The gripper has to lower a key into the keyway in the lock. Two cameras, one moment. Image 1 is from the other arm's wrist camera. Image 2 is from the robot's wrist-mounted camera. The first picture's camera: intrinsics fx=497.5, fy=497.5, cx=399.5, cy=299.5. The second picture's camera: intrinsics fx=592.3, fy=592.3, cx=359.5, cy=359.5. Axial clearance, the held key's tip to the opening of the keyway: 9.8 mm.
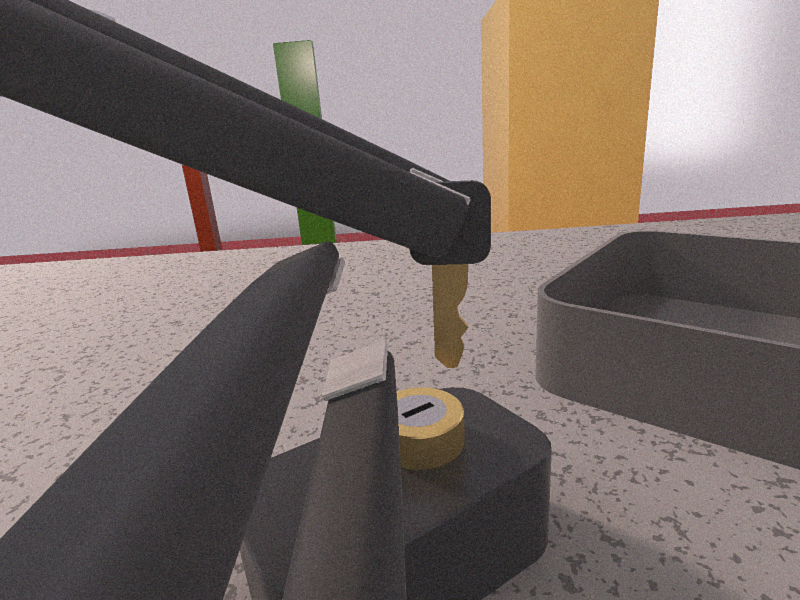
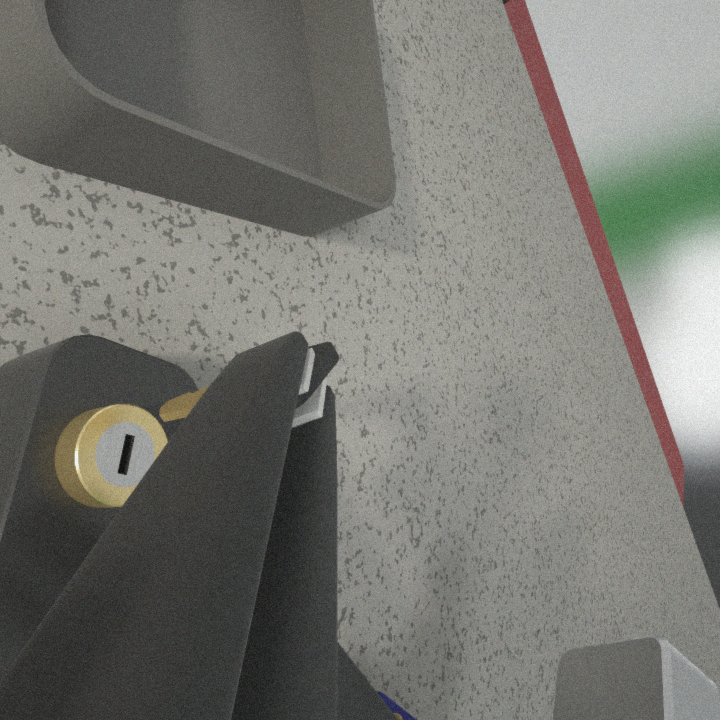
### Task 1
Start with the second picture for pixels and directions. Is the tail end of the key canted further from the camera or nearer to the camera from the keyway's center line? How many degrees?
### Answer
0.3 degrees further
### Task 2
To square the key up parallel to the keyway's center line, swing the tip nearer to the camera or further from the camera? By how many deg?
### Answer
0.3 degrees further
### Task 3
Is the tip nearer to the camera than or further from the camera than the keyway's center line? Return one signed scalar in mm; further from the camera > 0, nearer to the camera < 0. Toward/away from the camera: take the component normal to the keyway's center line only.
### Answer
5.2
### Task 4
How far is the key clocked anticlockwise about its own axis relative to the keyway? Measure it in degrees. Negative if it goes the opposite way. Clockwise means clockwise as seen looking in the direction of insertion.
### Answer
-37.1
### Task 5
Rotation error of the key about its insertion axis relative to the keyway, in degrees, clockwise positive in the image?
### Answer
+37.1
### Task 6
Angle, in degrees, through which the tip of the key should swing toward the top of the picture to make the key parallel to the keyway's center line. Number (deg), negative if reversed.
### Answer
1.4
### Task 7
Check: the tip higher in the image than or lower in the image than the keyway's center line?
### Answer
higher
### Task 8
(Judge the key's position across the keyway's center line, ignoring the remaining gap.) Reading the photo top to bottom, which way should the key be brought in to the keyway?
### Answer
Toward the bottom
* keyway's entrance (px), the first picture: (418, 410)
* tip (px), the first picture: (452, 365)
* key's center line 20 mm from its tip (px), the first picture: (450, 292)
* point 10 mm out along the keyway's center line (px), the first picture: (415, 375)
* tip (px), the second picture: (166, 408)
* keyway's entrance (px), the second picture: (126, 454)
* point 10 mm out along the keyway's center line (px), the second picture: (151, 451)
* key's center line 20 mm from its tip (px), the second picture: (224, 394)
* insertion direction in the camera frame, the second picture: [-0.79, 0.16, 0.59]
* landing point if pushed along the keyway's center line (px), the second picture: (141, 412)
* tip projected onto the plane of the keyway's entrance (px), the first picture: (453, 399)
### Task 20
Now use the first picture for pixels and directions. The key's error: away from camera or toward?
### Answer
Away from the camera.
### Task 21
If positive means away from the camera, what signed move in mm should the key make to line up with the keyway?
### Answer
-4.5 mm
